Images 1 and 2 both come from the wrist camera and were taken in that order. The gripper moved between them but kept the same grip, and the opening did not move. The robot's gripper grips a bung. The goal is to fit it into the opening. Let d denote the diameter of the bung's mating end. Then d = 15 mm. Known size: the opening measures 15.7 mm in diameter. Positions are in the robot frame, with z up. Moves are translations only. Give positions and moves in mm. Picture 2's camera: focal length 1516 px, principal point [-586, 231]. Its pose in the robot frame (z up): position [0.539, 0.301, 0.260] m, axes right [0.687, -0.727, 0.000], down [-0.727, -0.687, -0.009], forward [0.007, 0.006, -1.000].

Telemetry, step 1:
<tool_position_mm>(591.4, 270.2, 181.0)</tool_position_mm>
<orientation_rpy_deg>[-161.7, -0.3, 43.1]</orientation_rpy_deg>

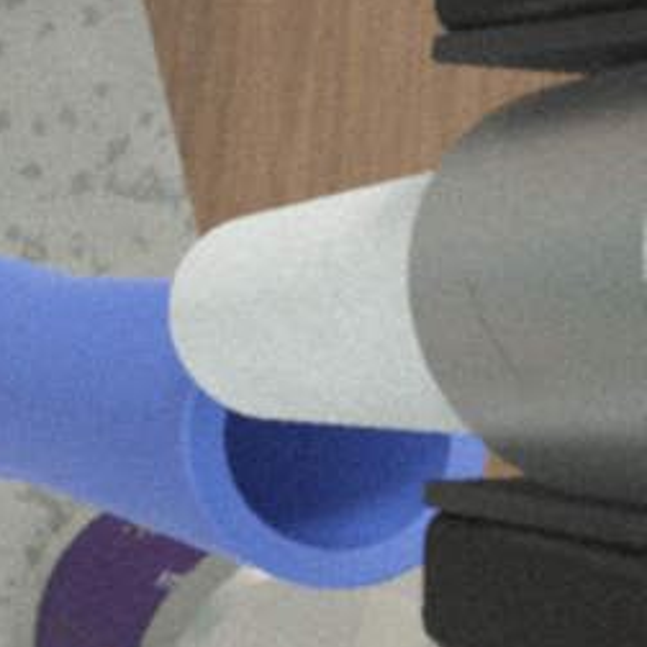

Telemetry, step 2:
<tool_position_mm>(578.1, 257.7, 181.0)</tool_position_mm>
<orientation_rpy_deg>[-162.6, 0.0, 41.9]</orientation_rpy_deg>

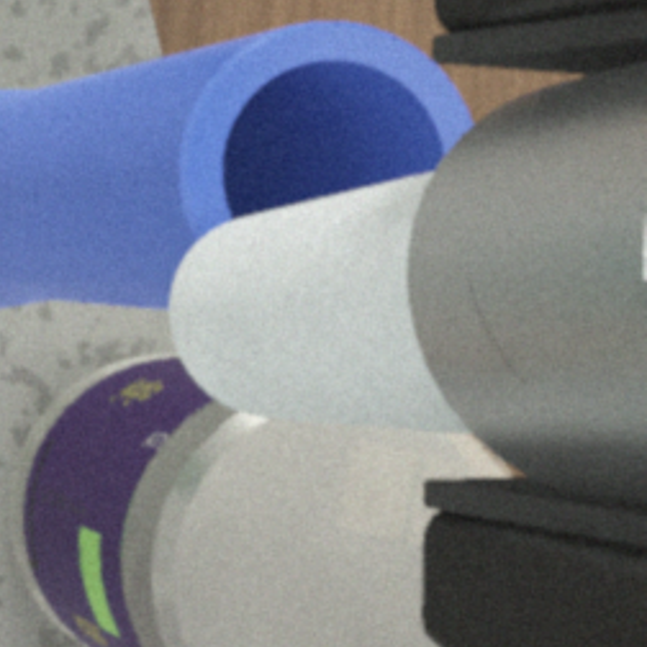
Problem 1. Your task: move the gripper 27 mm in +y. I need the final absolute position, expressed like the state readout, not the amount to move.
(578.1, 284.7, 181.0)

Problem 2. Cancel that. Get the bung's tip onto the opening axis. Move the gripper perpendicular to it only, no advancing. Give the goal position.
(589.3, 260.4, 181.0)
